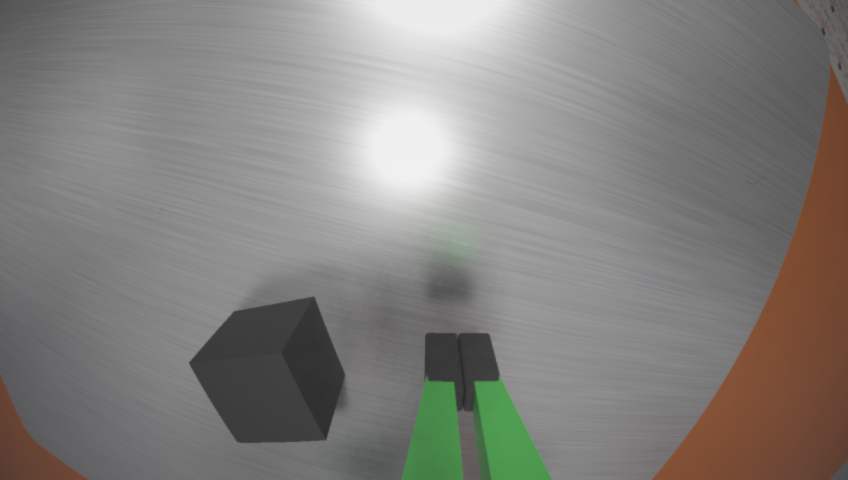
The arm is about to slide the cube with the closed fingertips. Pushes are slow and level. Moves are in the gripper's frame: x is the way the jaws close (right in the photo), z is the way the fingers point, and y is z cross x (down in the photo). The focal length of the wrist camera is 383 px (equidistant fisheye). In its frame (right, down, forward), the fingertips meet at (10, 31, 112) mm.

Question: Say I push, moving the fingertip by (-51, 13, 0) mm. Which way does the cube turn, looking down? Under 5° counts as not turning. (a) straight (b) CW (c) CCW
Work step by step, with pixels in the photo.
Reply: The push goes from (457, 343) to (299, 368).
In the photo, it goes mostly left.
The center of mass is at (273, 371).
The push's line passes through the center of mass.
Pushing left, through the center of mass, slides it with almost no turn.
Answer: a
